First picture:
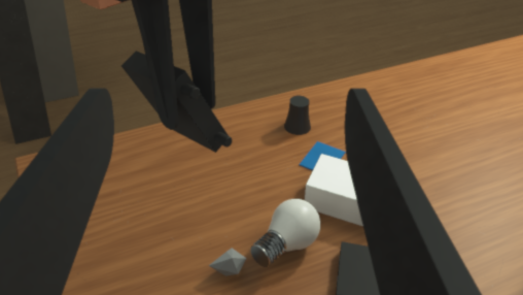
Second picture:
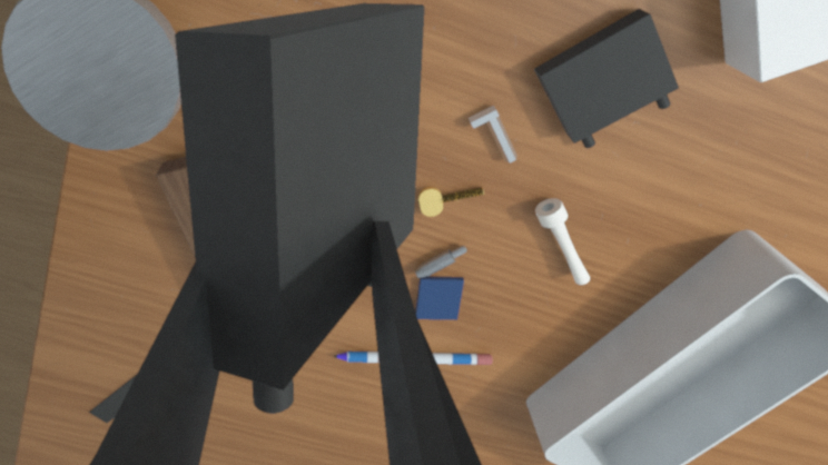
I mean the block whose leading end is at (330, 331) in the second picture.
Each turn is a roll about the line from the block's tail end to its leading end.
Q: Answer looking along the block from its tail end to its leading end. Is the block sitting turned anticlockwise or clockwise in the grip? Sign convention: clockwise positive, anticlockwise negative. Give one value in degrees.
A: 25
